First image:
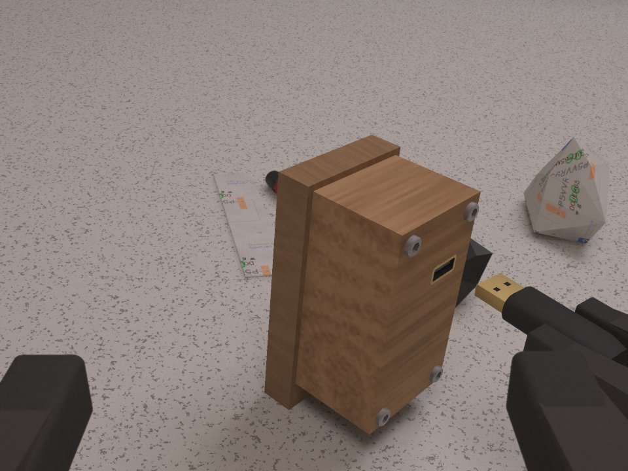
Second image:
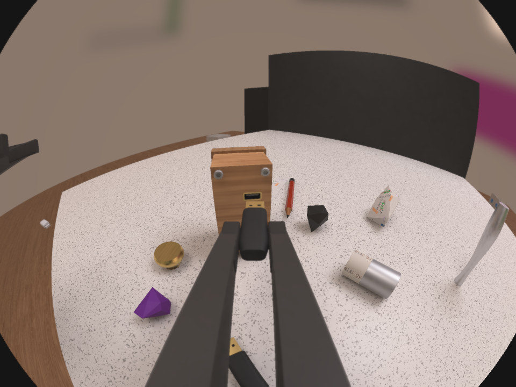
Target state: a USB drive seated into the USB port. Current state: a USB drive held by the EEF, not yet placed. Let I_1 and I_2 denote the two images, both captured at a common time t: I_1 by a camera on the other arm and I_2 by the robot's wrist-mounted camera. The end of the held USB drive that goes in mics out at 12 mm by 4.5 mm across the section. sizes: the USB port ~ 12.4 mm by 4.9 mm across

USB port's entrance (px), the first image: (443, 269)
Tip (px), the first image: (487, 283)
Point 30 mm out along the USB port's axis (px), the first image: (521, 309)
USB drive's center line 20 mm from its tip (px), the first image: (537, 315)
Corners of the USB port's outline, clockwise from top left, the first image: (434, 270), (454, 257), (452, 268), (432, 282)
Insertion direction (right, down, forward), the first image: [-0.74, -0.40, 0.55]
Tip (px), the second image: (255, 203)
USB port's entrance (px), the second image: (252, 196)
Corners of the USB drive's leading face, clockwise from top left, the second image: (246, 201), (264, 200), (264, 206), (246, 206)
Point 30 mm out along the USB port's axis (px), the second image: (258, 218)
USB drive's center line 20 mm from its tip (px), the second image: (254, 221)
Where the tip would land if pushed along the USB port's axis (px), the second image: (252, 192)
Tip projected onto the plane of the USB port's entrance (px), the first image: (444, 262)
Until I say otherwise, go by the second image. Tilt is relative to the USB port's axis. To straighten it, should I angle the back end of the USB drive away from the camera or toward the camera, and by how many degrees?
Away from the camera, 2 degrees
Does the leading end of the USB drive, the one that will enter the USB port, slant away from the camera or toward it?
away
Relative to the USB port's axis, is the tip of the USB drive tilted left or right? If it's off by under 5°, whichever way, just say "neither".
Right
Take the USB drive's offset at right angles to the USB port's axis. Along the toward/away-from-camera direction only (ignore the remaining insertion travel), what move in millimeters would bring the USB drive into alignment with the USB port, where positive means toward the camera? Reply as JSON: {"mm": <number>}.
{"mm": -3.0}
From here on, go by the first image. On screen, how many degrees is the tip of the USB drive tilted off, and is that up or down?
5°, up
